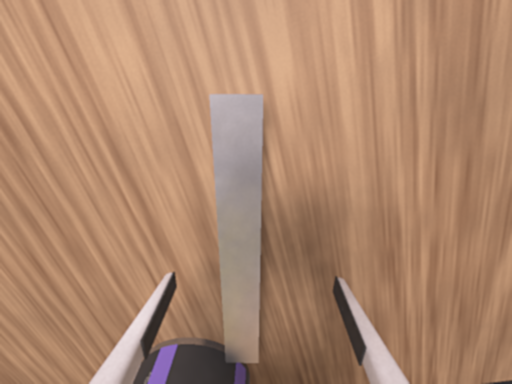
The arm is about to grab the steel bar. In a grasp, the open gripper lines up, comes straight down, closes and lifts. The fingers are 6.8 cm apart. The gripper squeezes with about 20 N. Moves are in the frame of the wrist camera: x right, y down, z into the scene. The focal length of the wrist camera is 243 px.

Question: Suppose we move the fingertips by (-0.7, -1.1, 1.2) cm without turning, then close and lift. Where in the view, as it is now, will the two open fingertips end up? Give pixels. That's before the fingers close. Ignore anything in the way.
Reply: (170, 247) and (311, 251)

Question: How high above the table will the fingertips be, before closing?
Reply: 2.2 cm

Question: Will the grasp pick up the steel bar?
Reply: No.

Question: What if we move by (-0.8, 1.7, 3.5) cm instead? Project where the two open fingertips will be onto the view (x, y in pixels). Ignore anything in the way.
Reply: (182, 287) and (300, 290)

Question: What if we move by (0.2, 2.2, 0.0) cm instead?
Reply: (180, 330) and (337, 335)

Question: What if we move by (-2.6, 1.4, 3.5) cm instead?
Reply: (150, 281) and (268, 284)
